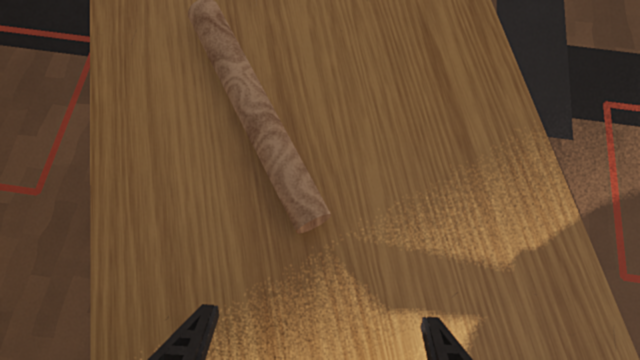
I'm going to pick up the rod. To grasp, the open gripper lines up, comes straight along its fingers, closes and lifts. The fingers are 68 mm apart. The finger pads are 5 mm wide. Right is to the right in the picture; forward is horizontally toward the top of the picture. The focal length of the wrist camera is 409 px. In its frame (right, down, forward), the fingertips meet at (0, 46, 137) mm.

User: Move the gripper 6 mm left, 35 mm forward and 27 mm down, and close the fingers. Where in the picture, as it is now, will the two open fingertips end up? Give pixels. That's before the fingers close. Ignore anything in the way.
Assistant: (226, 225) and (384, 234)

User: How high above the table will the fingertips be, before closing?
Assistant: 10 mm

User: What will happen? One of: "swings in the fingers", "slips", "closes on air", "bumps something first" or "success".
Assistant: slips
